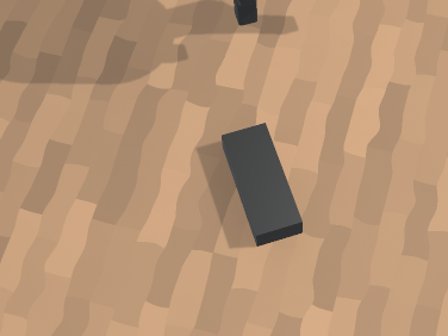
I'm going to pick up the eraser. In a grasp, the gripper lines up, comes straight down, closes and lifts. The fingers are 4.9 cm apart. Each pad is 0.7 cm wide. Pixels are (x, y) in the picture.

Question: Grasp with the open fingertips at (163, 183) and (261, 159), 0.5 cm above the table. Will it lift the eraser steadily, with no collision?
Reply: No
